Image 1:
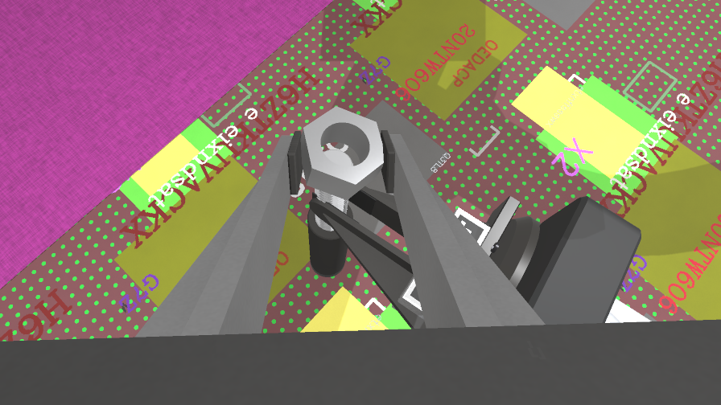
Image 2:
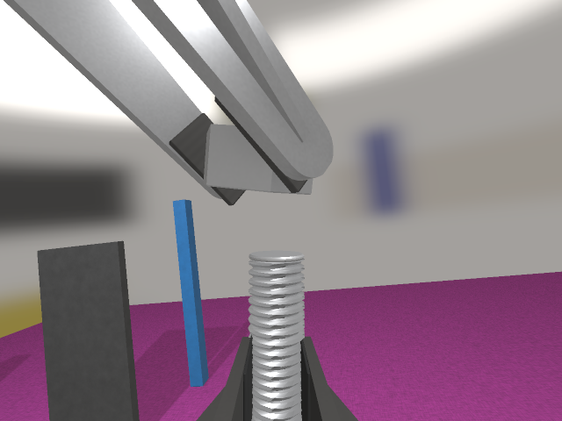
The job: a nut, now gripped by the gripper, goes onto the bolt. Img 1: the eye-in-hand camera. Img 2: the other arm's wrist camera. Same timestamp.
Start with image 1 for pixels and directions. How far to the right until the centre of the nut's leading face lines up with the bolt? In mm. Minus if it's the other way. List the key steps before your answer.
Leading end at (337, 162), bolt at (333, 165)
Gap along the axis ≈ 17.5 mm
Pushed straight on, it lands at (336, 182)
Its miss has a component of 3.4 px to the right
Scale that way ≈ 2.53 px/mm
Offset = 3.4 / 2.53 = 1.3 mm
Answer: -1.3

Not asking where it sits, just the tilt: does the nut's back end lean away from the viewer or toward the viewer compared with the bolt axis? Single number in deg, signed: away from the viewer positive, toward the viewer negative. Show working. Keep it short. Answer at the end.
Leading end at (337, 162)
10 mm back along its center line: (343, 149)
If it were straight, that would be at (338, 149)
The difference has a component of 0.5 px away from the viewer
At about 2.61 px/mm, that's 0.5 / 2.61 = 0.2 mm
Its back end leans asin(0.2 / 10) = 1° that way, so its leading end points toward the viewer
Answer: 1

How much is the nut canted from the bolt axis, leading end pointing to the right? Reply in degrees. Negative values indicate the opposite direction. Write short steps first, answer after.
Leading end at (337, 162)
10 mm back along its center line: (343, 149)
If it were straight, that would be at (338, 149)
The difference has a component of 4.6 px to the right
At about 2.97 px/mm, that's 4.6 / 2.97 = 1.5 mm
Its back end leans asin(1.5 / 10) = 9° that way, so its leading end points to the left
Answer: -9

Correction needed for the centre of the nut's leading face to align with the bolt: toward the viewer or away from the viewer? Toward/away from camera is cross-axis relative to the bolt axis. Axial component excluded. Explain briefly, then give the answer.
Image 1: leading end at (337, 162), bolt at (333, 165)
Image 2: leading end at (255, 189), bolt at (276, 253)
Let g be the gap along the axis, d the offset away from image 1's camera, and s the offset to the right in image 1
s ≈ 1.3 mm
In image 1 it looks 1.2 mm out along the axis: 0.45 g + 0.89 d - 0.01 s = 1.2
In image 2 it looks 16.7 mm out along the axis: 0.99 g + 0.07 d - 0.11 s = 16.7
Solving: g = 17.5 mm, d = -7.5 mm
Answer: Away

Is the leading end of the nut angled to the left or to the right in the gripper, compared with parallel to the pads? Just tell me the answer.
Left
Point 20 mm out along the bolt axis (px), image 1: (335, 140)
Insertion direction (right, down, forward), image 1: [-0.09, 0.38, 0.92]
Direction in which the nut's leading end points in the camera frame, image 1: [-0.24, 0.38, 0.89]
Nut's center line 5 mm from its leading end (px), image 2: (256, 170)
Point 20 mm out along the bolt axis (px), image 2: (276, 181)
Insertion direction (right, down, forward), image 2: [0.00, 1.00, -0.03]
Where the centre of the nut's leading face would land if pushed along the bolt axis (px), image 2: (254, 256)

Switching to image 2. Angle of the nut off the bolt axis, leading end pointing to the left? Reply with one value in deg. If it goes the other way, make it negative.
5

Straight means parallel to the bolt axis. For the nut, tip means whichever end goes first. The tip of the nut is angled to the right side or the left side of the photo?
It is angled to the left side.
